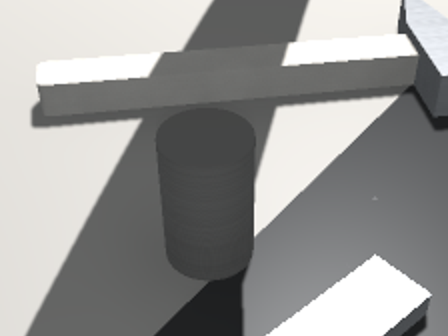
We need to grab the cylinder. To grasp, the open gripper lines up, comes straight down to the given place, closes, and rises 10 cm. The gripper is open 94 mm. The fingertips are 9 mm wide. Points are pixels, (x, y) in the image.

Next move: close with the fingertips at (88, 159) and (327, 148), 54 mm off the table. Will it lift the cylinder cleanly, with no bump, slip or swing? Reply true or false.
true
